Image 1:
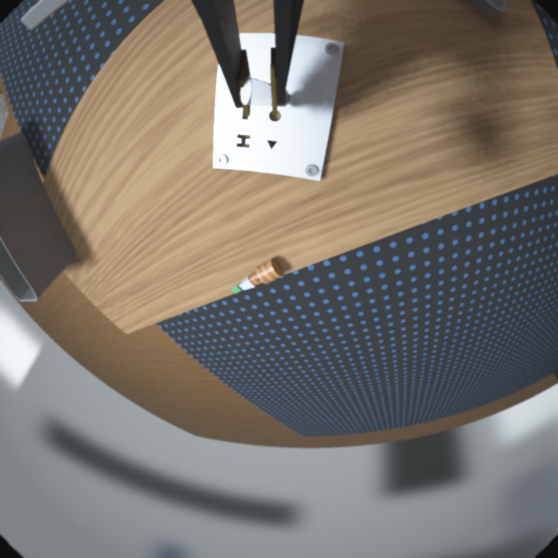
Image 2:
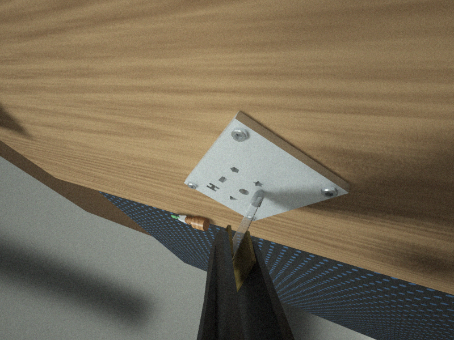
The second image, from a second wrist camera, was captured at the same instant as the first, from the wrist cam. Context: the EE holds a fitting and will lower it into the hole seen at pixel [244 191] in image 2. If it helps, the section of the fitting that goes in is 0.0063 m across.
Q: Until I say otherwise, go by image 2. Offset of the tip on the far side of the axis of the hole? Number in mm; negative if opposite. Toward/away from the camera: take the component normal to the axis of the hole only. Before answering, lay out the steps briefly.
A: Tip at (260, 192), hole at (244, 191)
Gap along the axis ≈ 0.5 mm
Pushed straight in, it lands at (260, 191)
Its miss has a component of 5.2 px nearer to the camera
Scale that way ≈ 0.79 px/mm
Offset = 5.2 / 0.79 = 6.6 mm
So: -6.6
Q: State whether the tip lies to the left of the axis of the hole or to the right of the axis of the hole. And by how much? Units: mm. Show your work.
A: Tip at (260, 192), hole at (244, 191)
Gap along the axis ≈ 0.5 mm
Pushed straight in, it lands at (260, 191)
Its miss has a component of 15.7 px to the right
Scale that way ≈ 1.7 px/mm
Offset = 15.7 / 1.7 = 9.2 mm
So: right, 9.2 mm
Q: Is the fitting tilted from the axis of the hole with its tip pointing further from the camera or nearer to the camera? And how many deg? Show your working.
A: Tip at (260, 192)
30 mm back along its center line: (238, 237)
If it were straight, that would be at (245, 242)
The difference has a component of 0.9 px nearer to the camera
At about 0.54 px/mm, that's 0.9 / 0.54 = 1.7 mm
Its back end leans asin(1.7 / 30) = 3° that way, so its tip points further from the camera
So: further, 3°
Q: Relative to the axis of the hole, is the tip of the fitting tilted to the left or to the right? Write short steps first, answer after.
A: Tip at (260, 192)
30 mm back along its center line: (238, 237)
If it were straight, that would be at (245, 242)
The difference has a component of 8.6 px to the left
At about 2.03 px/mm, that's 8.6 / 2.03 = 4.2 mm
Its back end leans asin(4.2 / 30) = 8° that way, so its tip points to the right
So: right
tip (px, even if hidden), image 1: (288, 99)
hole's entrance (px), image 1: (275, 115)
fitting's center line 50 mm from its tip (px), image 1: (248, 90)
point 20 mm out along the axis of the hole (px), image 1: (268, 116)
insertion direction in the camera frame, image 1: [0.13, -0.64, 0.75]
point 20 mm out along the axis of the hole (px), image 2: (234, 221)
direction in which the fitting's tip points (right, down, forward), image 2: [0.47, -0.70, 0.53]
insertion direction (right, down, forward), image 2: [0.35, -0.79, 0.51]
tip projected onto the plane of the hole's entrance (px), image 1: (288, 99)
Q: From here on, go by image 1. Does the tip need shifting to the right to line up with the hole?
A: no
